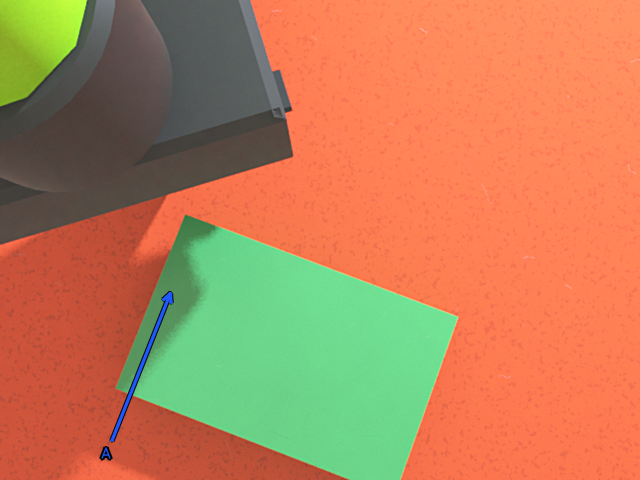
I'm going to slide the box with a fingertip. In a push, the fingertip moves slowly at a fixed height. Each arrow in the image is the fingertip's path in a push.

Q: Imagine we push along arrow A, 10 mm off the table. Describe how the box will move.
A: It slides, and turns clockwise by about 30° (seen from above).
